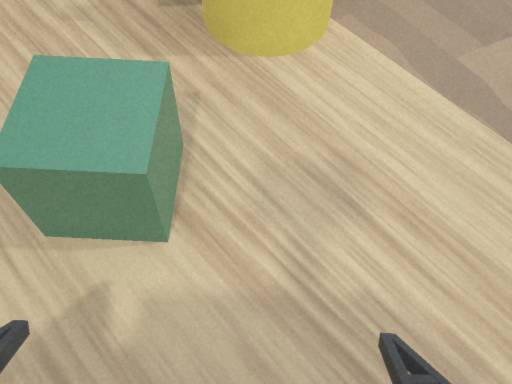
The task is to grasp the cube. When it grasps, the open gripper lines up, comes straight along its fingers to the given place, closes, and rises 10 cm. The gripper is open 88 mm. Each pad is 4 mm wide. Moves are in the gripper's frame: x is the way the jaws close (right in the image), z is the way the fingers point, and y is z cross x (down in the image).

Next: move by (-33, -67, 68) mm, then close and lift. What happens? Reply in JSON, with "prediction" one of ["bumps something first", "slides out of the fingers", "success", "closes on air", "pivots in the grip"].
{"prediction": "closes on air"}
